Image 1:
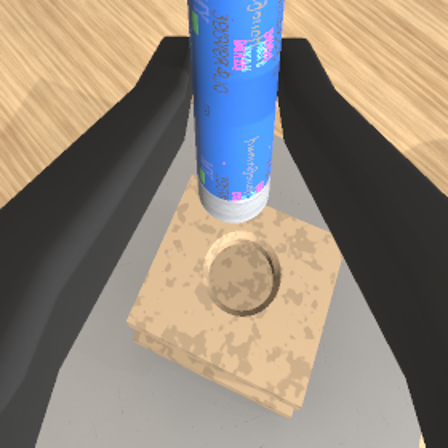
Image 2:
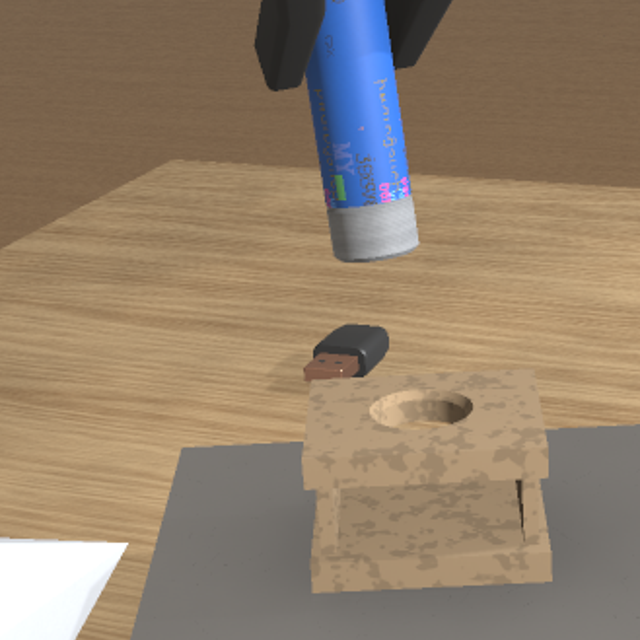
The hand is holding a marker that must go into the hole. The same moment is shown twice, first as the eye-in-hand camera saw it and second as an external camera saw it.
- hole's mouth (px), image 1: [241, 272]
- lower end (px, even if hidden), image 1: [233, 190]
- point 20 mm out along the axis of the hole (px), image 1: [246, 250]
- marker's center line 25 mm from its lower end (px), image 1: [234, 131]
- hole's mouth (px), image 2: [421, 408]
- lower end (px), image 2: [376, 254]
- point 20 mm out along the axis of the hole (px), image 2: [415, 314]
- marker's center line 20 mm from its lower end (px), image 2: [362, 154]
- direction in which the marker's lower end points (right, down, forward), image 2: [0.15, 0.96, 0.24]
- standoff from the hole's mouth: 30.2 mm
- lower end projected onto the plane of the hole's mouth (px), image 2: [385, 394]
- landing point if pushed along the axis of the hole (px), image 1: [229, 229]

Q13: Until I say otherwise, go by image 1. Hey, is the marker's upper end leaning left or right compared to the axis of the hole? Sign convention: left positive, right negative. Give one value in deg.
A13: 3

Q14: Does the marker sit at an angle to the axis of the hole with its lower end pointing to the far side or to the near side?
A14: near side

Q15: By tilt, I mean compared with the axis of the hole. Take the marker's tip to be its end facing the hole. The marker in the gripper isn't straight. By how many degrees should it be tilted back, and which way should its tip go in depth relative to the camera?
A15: 8°, tip away from the camera

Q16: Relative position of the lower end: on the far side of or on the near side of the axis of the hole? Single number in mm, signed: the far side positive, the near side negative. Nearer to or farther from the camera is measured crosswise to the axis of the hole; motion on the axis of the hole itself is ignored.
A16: 10.0

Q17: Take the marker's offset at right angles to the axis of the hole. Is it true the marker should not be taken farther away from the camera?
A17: Yes
